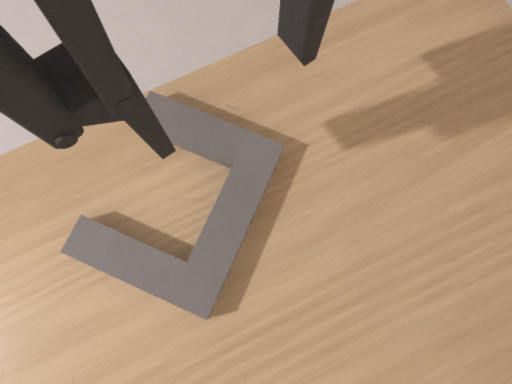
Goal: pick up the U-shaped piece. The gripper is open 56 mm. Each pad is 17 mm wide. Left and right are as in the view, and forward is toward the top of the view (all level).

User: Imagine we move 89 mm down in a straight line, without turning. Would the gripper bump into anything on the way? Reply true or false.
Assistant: true
